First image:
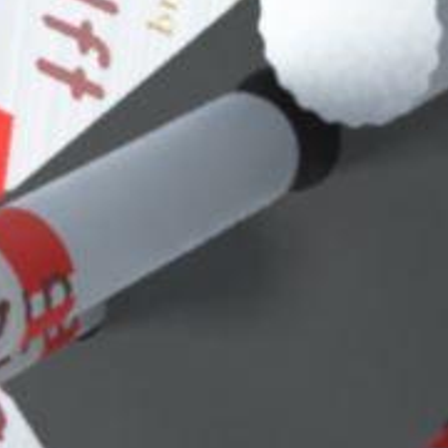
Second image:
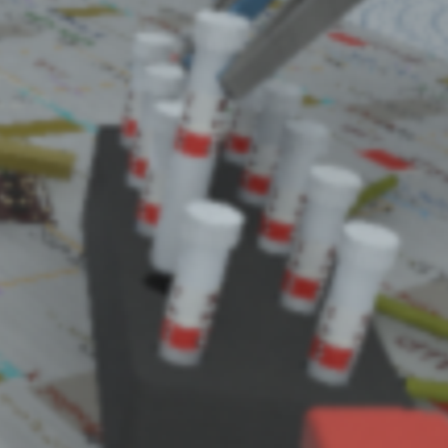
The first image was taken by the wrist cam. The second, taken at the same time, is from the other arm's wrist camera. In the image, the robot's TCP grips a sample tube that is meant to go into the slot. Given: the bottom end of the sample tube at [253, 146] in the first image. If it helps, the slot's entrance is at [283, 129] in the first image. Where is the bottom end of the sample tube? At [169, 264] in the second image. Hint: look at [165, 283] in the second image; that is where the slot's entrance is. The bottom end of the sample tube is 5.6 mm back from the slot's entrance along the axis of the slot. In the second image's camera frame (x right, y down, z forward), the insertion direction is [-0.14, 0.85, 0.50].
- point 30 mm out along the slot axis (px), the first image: [85, 238]
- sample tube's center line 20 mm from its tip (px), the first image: [119, 218]
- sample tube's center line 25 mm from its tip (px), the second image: [188, 178]
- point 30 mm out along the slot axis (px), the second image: [188, 180]
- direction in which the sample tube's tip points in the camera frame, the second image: [-0.14, 0.85, 0.51]
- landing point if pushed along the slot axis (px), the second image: [165, 283]
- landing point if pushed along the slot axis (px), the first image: [286, 127]
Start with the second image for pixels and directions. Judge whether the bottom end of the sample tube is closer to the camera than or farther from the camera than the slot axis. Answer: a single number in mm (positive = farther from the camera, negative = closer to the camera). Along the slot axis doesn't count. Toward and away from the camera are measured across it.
0.4
